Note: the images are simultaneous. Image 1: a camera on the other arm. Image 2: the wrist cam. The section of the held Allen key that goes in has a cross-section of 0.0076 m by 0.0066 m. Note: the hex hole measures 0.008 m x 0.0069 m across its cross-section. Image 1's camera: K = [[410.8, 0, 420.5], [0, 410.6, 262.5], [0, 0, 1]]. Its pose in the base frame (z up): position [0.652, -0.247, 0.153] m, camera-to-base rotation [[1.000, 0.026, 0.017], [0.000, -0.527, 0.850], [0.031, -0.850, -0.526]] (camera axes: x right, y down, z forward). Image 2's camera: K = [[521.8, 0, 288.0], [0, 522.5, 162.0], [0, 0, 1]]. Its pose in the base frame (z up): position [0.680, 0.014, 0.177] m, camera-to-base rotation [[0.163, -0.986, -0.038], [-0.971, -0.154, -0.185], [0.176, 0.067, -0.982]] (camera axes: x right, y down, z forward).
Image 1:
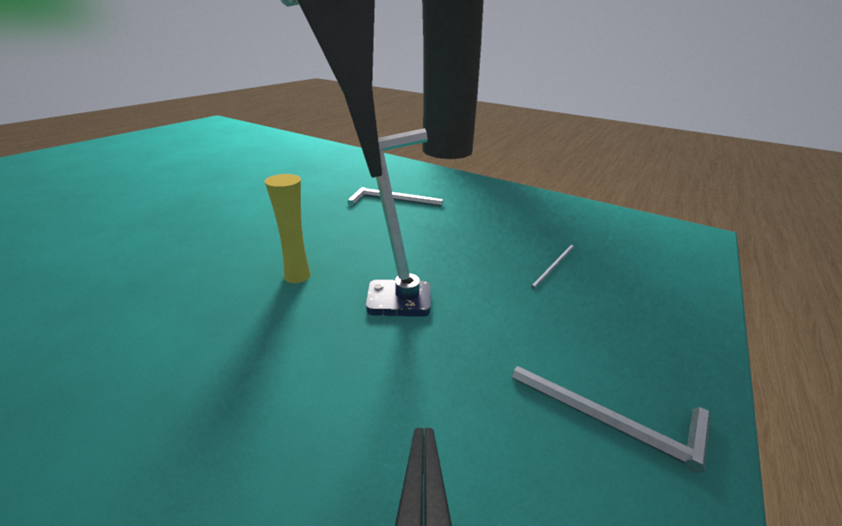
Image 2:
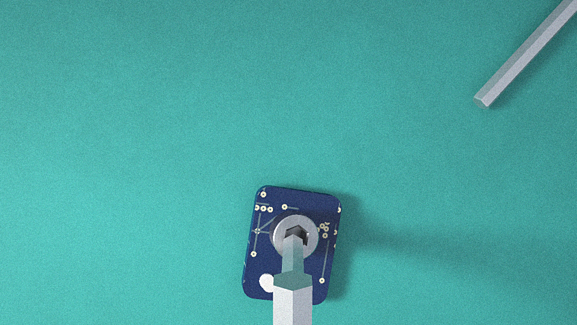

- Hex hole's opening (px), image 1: (407, 280)
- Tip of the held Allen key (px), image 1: (404, 277)
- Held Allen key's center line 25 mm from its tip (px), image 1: (396, 242)
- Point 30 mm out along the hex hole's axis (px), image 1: (408, 239)
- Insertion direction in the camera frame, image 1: [-0.03, 0.85, 0.53]
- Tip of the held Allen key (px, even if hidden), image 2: (292, 243)
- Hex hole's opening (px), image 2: (296, 238)
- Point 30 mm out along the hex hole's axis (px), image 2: (316, 259)
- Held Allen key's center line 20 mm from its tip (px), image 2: (292, 270)
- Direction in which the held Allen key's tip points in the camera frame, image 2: [0.01, -0.25, 0.97]
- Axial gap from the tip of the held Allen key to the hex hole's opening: 1 mm
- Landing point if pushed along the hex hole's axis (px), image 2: (292, 243)
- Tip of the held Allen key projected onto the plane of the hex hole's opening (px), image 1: (404, 279)

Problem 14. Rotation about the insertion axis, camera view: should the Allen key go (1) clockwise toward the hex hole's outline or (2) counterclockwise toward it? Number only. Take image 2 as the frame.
1

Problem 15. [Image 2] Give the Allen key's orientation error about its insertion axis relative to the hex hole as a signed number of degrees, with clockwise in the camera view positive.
-10.3°

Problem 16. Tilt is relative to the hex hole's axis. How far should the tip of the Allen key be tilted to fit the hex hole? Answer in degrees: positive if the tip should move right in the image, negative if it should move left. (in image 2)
-10.6°

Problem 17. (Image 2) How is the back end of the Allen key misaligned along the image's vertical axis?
Tilted down

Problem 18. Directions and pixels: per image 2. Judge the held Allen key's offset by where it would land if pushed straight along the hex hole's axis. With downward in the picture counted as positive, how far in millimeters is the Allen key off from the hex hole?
+2 mm

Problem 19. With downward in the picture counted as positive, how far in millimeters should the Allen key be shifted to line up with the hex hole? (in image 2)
-2 mm

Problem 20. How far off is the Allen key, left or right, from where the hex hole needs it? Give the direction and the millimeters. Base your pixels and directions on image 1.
2 mm left

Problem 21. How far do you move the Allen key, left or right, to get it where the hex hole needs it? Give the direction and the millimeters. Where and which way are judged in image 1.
2 mm right

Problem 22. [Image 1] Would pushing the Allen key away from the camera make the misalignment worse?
Yes

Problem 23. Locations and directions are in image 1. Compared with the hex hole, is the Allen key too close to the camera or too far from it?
Too far
